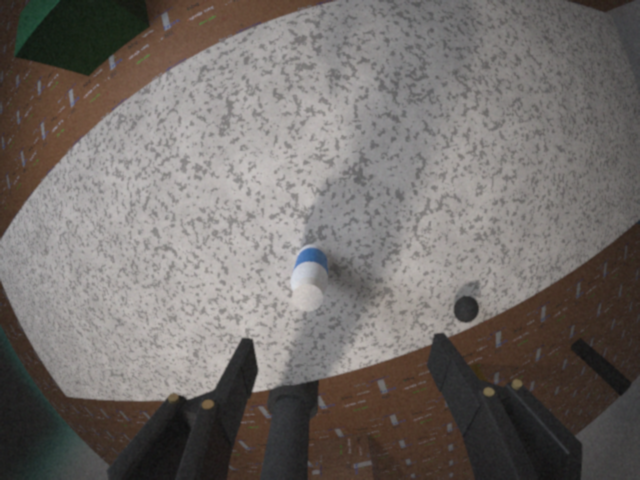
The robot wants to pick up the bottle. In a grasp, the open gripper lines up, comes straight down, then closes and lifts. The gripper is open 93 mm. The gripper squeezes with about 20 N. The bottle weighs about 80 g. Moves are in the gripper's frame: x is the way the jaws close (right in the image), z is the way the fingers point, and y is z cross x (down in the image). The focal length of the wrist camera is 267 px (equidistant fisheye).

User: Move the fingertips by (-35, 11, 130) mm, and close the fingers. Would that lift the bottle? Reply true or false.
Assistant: true

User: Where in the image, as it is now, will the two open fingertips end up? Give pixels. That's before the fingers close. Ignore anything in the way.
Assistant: (252, 278) and (346, 278)

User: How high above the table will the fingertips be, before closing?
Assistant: 87 mm

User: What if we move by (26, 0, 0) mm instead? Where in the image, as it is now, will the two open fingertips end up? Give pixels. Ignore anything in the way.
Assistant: (305, 357) and (470, 344)

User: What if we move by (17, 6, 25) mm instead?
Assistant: (293, 338) and (440, 331)

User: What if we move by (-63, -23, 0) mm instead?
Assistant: (146, 309) and (311, 319)

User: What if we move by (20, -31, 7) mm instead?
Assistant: (290, 298) and (468, 291)

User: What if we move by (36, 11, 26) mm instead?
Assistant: (325, 343) and (463, 332)

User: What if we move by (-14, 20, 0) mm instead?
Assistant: (237, 379) and (400, 379)

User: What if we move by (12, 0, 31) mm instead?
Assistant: (285, 325) and (431, 319)

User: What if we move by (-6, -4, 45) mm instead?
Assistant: (260, 307) and (399, 305)
